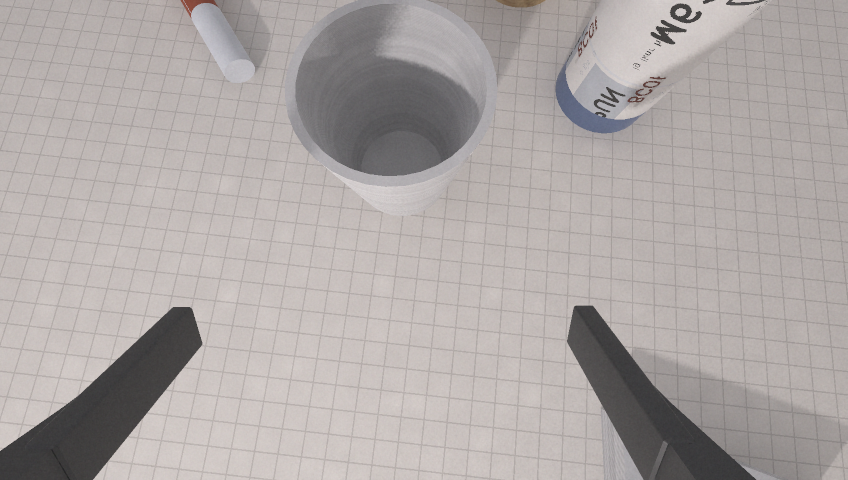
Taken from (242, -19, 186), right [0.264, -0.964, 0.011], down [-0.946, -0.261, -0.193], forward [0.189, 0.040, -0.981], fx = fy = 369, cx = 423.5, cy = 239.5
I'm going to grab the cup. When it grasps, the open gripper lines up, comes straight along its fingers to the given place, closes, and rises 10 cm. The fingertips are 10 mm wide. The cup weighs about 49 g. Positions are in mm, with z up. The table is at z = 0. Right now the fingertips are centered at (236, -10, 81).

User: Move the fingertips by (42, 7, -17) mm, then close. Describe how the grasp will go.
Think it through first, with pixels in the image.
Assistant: Open fingertips: (252, 198) and (552, 197)
Their height above the table: 64 mm
Way in: clear.
The fingers overlap it by 6 mm from their tips.
They only catch its edge, so the first finger pushes it aside.
Answer: A finger catches its edge, and pushes it aside.
